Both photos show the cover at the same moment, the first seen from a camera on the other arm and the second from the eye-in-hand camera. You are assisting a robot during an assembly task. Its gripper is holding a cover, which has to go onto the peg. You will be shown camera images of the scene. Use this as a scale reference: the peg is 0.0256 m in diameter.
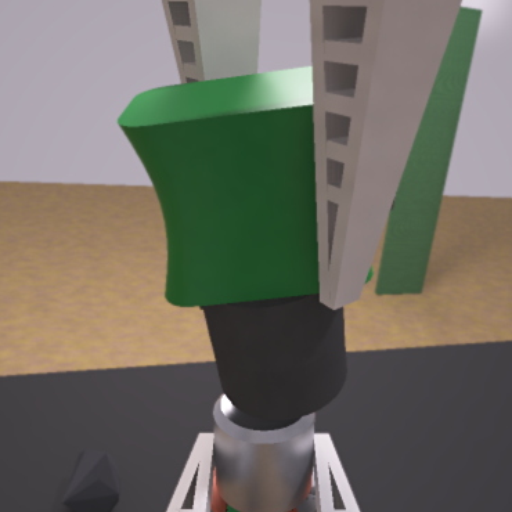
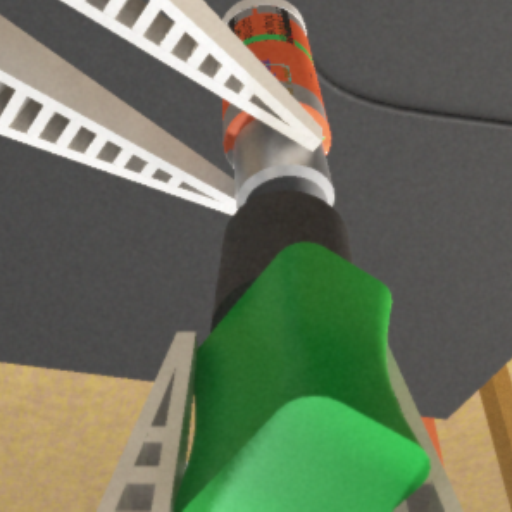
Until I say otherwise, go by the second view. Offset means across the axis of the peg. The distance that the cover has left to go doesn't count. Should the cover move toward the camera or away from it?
toward

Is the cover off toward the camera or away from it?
away

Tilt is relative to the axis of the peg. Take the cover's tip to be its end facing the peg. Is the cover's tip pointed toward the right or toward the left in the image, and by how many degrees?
Toward the right, 4°

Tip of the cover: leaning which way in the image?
Right

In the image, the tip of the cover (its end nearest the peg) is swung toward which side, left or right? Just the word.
right

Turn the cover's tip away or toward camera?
toward

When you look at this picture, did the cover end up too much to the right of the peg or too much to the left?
left

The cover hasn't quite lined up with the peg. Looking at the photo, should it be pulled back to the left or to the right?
It should be pulled back to the right.
